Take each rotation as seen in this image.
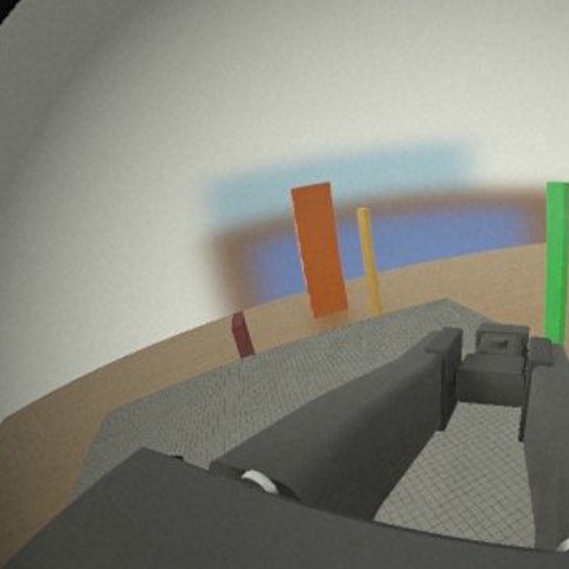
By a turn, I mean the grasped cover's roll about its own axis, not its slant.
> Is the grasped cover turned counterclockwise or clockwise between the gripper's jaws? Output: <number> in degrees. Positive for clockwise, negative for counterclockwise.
-2
